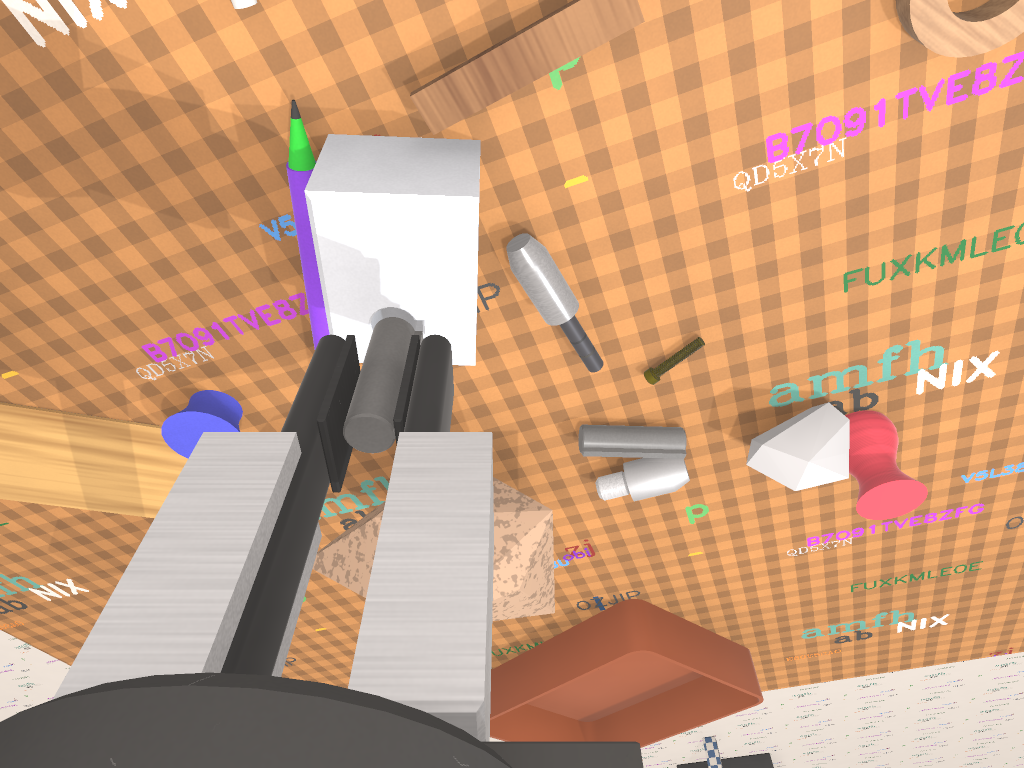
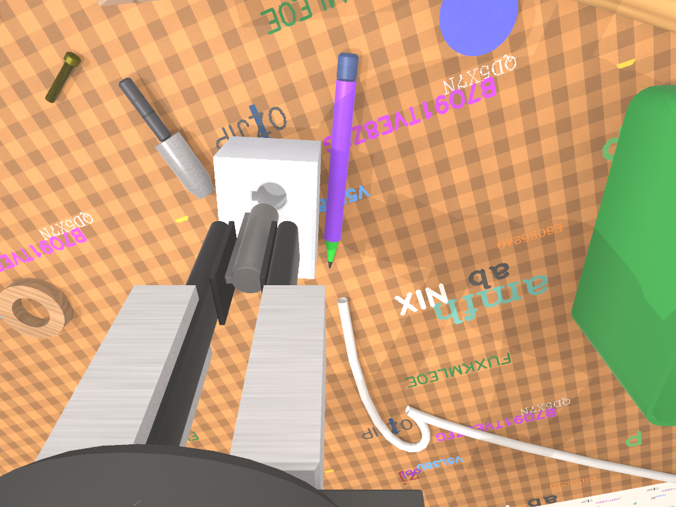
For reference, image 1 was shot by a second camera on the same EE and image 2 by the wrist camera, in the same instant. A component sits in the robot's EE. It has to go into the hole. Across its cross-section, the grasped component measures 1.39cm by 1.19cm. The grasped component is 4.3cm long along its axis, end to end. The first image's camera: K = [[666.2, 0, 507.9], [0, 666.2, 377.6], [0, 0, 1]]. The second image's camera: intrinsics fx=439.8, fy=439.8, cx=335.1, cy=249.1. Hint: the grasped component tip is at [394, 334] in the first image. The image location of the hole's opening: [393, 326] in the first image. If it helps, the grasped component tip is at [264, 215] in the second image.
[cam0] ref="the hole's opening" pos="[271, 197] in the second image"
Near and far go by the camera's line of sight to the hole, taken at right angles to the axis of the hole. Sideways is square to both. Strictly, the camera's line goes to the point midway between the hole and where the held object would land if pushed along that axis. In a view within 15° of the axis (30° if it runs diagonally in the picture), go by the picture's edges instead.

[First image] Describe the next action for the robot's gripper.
Swing the component's back end 3° right and 7° to the far side, pivoting on its leading end. Twist it 3° clockwise, as seen from its back end. Move the component 1 mm left and 5 mm to the far side. Then push it straight in.
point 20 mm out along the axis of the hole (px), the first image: [385, 373]
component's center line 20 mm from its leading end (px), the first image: [384, 376]
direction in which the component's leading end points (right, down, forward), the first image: [0.00, -0.59, 0.81]
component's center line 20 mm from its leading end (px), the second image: [257, 242]
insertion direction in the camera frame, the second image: [0.02, -0.48, 0.88]
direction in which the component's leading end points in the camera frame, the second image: [0.00, -0.59, 0.81]
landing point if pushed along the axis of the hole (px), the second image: [267, 206]
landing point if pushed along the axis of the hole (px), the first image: [398, 314]
